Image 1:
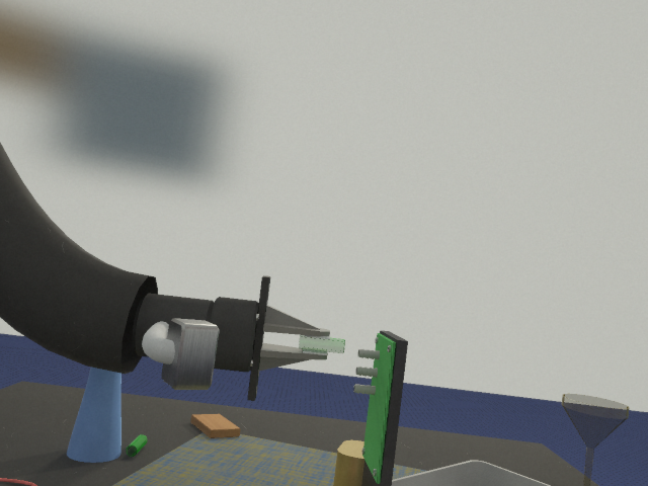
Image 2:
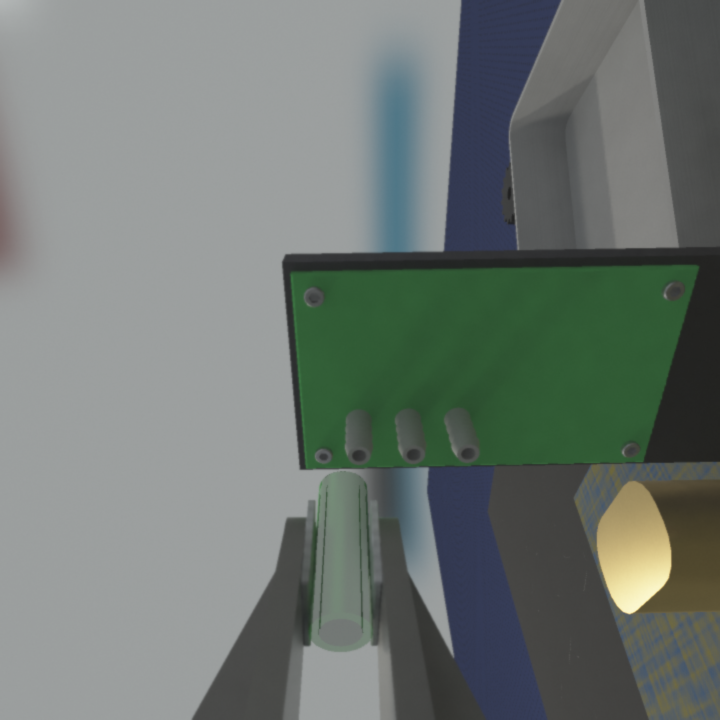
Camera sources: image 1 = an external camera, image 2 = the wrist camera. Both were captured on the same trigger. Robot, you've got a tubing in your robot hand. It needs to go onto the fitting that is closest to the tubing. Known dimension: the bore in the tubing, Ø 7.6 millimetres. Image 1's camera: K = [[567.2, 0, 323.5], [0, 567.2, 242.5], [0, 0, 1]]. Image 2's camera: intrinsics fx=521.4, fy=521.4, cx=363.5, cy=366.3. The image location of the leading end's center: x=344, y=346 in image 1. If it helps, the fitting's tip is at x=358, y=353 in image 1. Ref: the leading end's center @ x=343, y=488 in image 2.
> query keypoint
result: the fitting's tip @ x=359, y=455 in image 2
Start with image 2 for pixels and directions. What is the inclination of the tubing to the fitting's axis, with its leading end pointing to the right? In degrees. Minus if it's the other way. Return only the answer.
-1
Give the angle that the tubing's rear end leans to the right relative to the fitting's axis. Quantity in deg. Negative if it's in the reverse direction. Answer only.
1
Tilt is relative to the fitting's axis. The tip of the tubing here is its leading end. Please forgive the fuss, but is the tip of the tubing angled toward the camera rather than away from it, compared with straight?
Yes
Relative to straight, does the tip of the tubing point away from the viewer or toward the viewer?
toward
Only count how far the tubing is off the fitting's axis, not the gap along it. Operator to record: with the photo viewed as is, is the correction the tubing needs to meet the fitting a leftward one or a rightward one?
Rightward
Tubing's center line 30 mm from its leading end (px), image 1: x=305, y=342
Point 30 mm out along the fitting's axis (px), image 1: x=320, y=348
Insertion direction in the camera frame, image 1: [0.99, 0.13, 0.09]
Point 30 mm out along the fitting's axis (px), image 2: x=360, y=549
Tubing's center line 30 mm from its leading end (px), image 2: x=341, y=607
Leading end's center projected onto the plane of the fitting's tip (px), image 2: x=344, y=457
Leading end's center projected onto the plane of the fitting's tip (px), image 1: x=359, y=348
